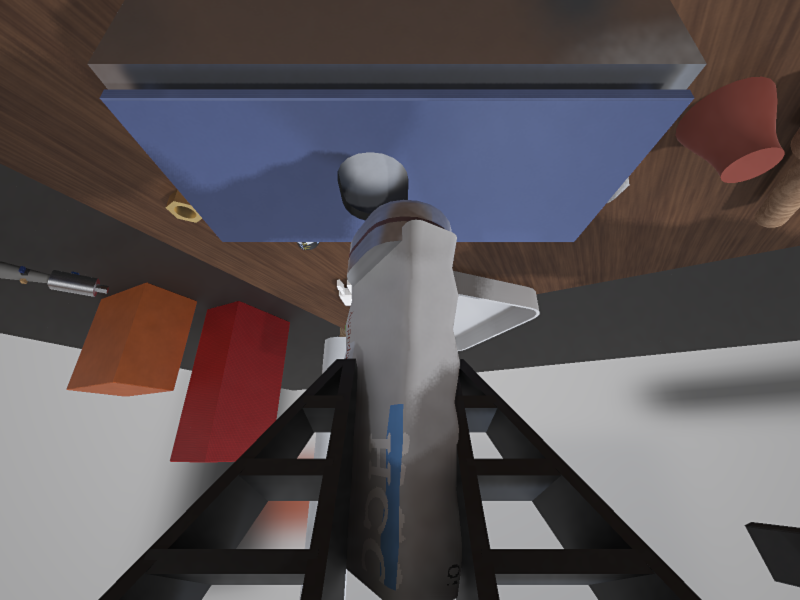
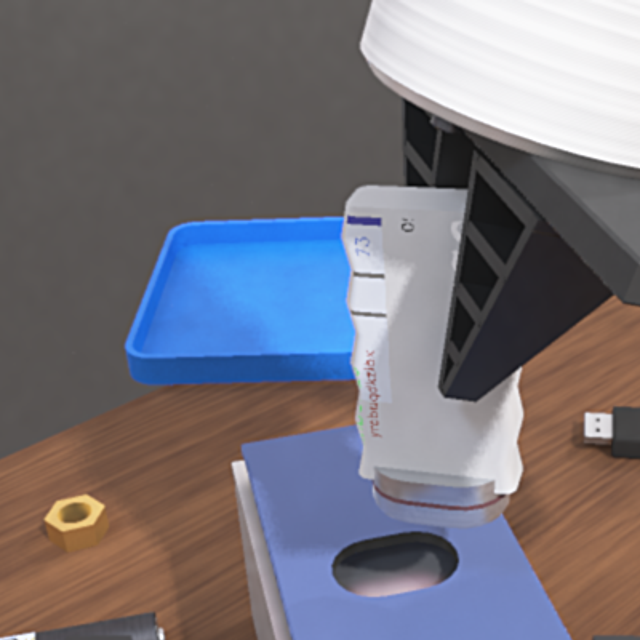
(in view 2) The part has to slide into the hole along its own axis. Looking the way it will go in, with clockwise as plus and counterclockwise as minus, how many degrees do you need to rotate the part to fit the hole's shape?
-29.5°
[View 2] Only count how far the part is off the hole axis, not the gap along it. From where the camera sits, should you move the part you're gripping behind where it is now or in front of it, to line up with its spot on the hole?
Behind
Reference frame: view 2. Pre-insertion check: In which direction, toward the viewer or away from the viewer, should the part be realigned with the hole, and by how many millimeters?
Away from the viewer, 4.7 mm
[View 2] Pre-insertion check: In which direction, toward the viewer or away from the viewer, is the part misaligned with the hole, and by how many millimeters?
Toward the viewer, 4.7 mm
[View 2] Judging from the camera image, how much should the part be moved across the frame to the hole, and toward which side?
9.9 mm toward the left
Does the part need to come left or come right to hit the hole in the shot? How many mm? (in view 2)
Left, 9.9 mm
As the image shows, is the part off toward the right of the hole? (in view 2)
Yes
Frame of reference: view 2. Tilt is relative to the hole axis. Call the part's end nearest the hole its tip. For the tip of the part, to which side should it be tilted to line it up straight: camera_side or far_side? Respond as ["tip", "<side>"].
["tip", "far_side"]
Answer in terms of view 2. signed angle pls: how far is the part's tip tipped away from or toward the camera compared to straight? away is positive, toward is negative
-2.5°
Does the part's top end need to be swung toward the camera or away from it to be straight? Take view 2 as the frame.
The top end needs to be swung toward the camera.
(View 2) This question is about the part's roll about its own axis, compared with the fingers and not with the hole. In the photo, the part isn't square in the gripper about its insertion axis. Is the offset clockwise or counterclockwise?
Clockwise
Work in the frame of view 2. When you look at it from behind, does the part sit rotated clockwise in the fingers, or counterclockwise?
clockwise
